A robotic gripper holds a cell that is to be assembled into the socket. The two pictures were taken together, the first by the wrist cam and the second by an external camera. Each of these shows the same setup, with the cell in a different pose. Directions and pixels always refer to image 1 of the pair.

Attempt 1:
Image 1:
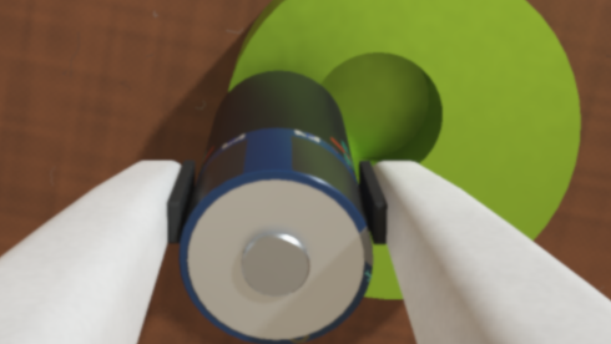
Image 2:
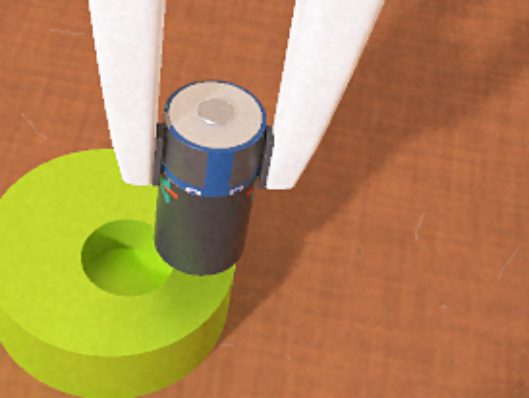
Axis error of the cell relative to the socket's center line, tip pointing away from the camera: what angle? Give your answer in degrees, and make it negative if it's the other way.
-3

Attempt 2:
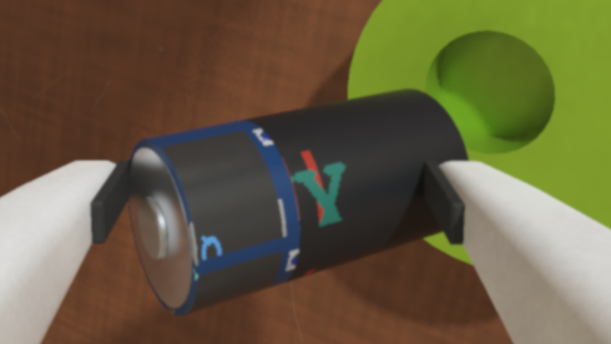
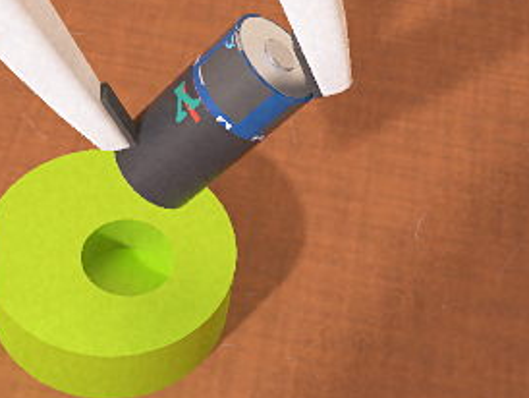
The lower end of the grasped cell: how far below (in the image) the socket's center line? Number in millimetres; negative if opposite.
5

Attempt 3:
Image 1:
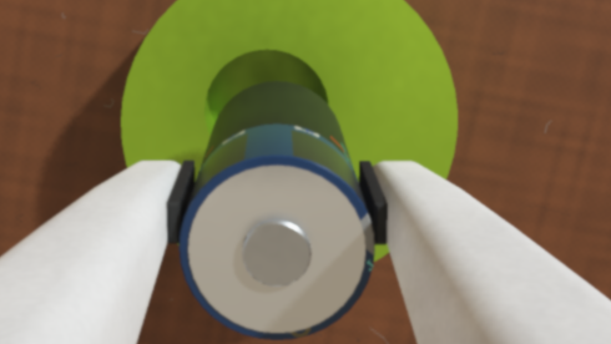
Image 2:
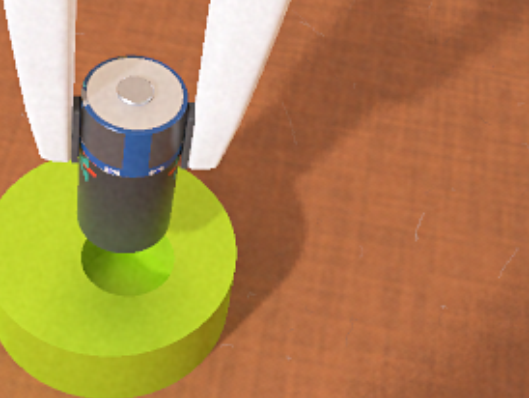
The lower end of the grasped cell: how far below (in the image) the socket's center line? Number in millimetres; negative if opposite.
3
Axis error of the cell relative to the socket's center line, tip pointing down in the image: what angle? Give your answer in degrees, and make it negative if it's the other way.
0

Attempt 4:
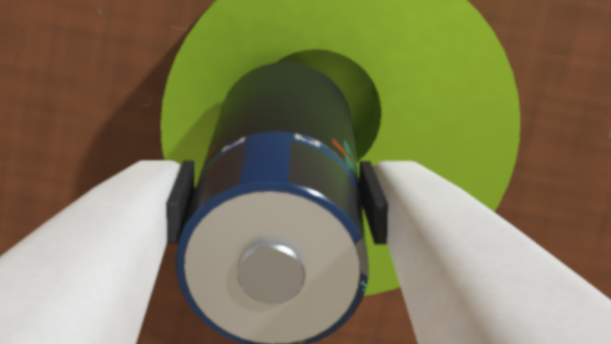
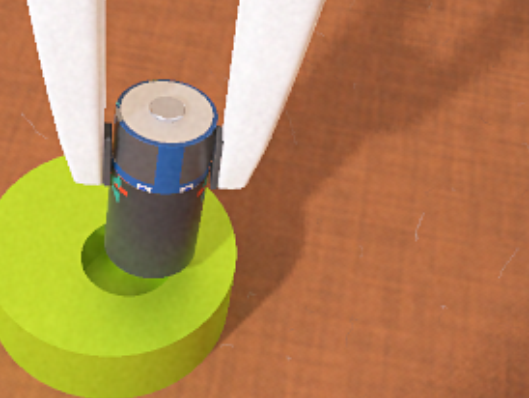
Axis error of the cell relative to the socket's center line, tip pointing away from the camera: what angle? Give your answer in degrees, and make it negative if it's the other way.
-7

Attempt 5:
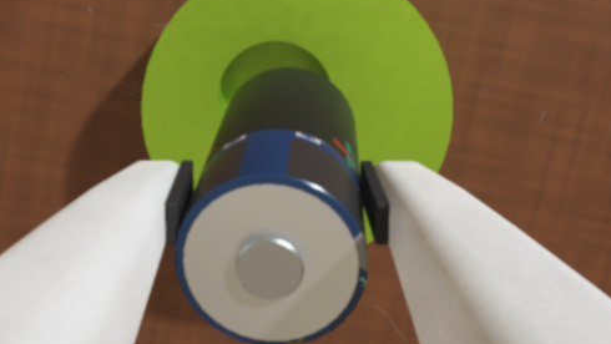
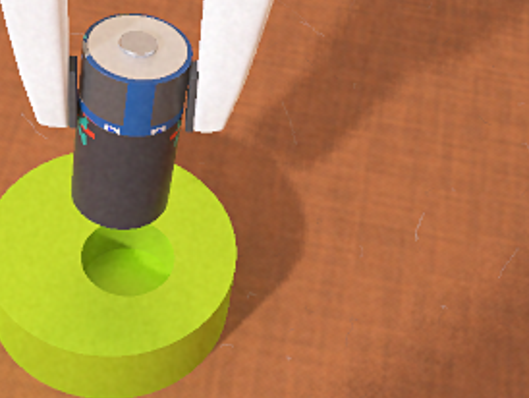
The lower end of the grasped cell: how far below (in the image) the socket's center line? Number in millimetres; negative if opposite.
0
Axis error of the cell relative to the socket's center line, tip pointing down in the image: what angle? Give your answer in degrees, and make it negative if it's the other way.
-6

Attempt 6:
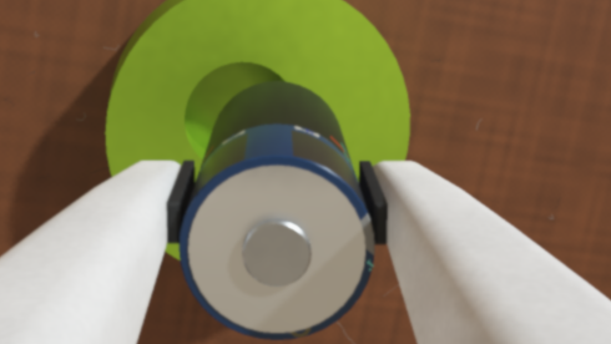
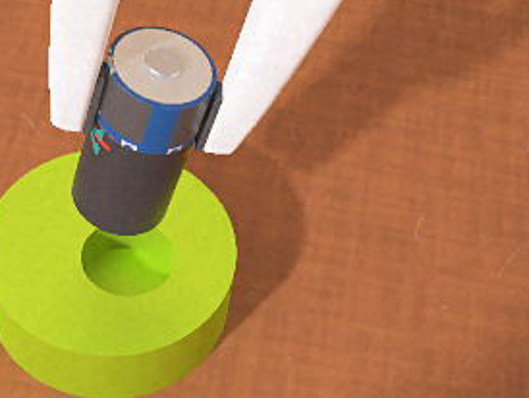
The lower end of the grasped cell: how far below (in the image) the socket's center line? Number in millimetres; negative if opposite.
-2
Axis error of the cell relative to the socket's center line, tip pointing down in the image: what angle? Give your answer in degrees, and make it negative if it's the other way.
-1
